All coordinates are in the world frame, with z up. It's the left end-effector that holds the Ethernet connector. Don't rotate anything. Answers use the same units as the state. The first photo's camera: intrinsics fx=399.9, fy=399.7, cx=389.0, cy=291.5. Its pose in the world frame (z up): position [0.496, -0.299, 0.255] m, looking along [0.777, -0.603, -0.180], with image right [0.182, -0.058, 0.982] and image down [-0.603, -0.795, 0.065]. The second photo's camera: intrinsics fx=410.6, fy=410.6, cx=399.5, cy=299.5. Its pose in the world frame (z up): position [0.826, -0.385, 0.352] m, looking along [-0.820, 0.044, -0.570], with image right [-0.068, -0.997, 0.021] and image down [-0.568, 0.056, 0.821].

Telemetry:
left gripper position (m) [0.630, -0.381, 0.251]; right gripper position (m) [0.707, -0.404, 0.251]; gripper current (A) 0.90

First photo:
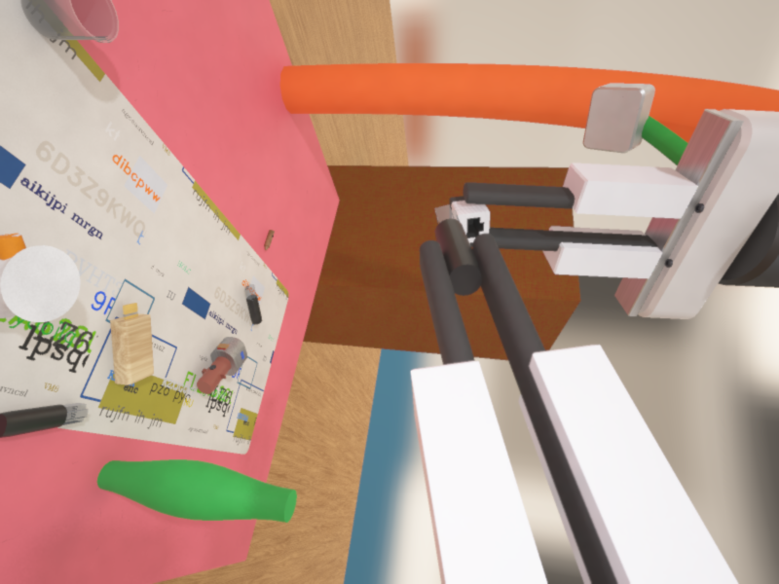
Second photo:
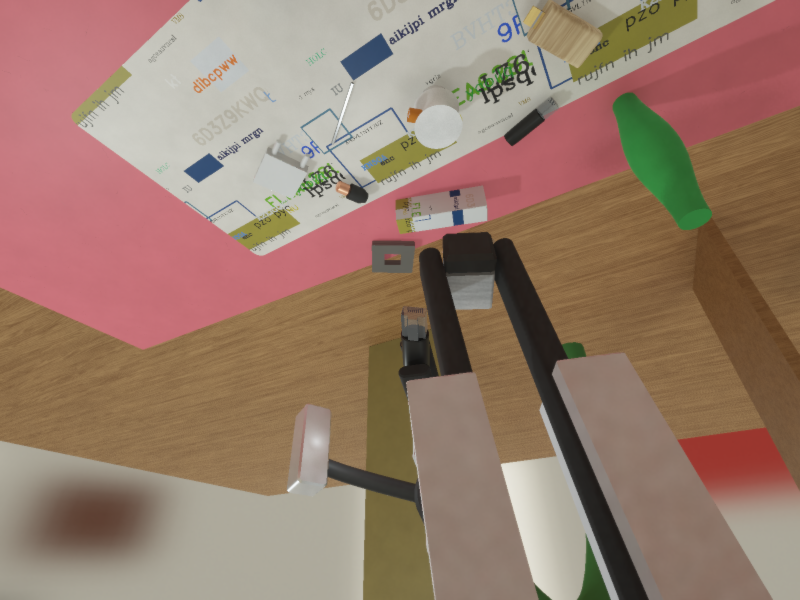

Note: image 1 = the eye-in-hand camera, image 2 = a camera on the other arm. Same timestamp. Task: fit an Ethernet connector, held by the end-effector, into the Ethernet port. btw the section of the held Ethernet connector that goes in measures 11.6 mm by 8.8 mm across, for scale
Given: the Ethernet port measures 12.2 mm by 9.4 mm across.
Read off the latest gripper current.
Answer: 0.90 A
